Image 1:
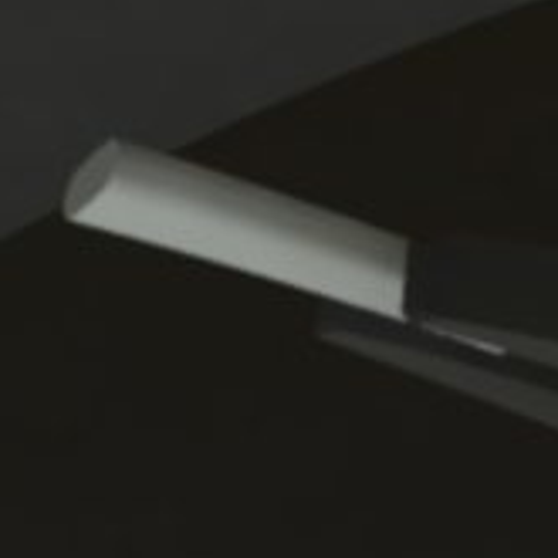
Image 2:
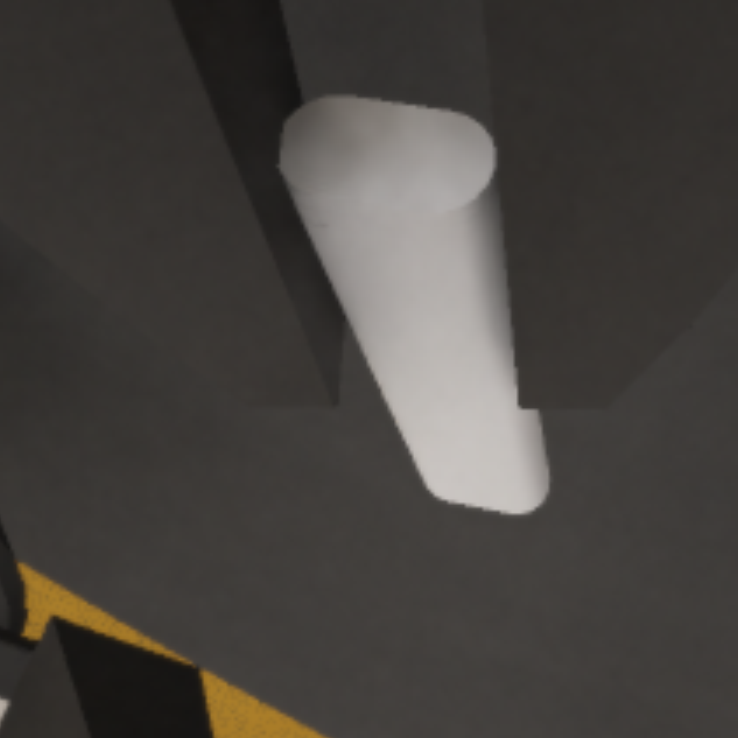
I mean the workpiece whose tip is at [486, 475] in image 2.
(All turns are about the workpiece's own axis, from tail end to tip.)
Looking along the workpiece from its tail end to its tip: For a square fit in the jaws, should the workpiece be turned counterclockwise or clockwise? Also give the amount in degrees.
12.0 deg counterclockwise

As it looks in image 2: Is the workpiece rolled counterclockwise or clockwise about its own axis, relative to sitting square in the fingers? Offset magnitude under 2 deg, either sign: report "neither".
clockwise

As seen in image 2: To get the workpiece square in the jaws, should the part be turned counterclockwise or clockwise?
counterclockwise

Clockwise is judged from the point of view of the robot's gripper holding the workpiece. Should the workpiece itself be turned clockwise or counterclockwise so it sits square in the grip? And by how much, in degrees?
12.0 deg counterclockwise
